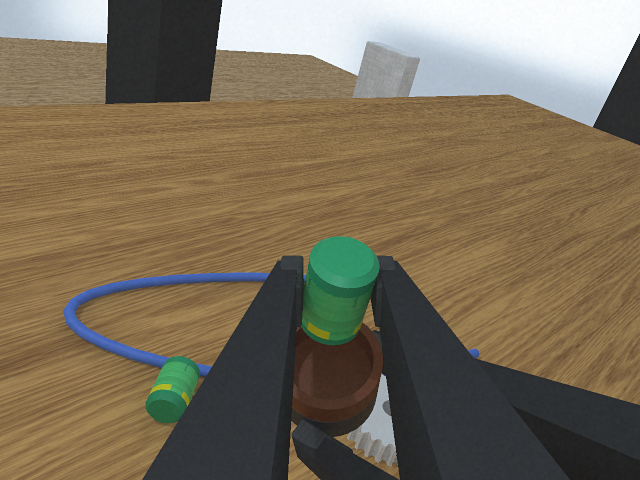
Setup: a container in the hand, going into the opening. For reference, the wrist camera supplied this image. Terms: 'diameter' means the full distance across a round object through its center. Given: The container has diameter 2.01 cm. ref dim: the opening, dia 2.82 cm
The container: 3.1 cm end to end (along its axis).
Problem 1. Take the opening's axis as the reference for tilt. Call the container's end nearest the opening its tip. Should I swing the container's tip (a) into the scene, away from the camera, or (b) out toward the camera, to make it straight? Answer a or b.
a

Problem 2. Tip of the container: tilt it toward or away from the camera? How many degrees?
Away, 6°

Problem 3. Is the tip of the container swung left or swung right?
It's swung left.

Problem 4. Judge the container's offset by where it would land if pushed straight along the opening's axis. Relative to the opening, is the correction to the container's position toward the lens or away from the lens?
Toward the lens

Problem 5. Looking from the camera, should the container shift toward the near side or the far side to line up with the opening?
Near side

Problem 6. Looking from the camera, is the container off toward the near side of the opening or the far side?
Far side
